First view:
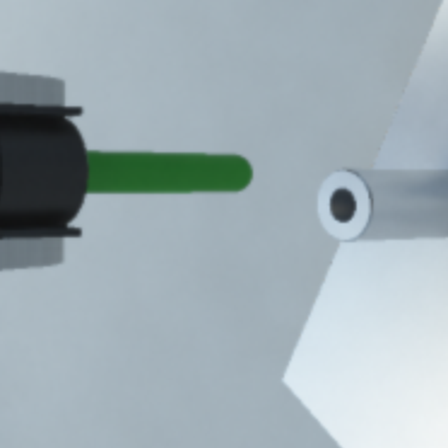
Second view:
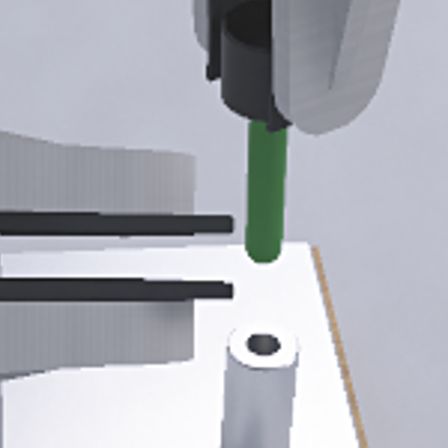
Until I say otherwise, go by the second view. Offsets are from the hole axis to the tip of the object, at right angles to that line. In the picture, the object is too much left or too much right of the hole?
Too much left

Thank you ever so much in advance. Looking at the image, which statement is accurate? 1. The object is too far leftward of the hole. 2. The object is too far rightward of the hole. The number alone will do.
1

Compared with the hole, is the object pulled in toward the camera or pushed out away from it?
Pulled in

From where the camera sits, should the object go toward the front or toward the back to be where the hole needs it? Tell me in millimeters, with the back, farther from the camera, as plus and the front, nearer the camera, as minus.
+8.0 mm

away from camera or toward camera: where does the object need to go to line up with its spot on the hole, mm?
away from camera, 8.0 mm

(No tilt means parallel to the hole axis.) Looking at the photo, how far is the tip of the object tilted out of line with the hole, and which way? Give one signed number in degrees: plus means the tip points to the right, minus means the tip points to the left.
2°

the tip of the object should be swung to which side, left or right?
left
